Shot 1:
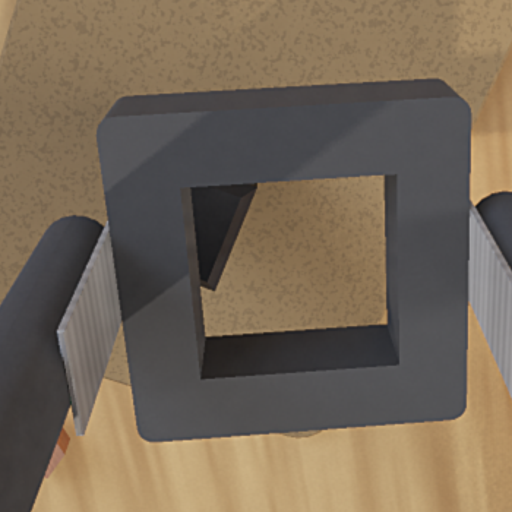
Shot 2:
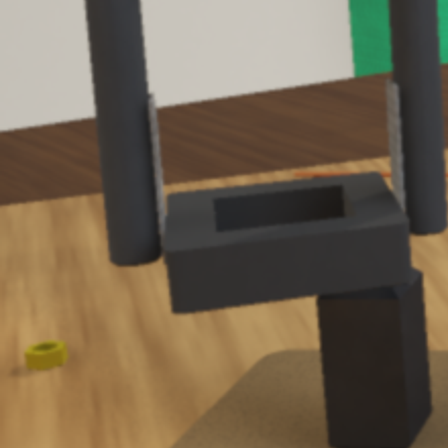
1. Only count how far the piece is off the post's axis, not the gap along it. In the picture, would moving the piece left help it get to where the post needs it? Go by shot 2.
No
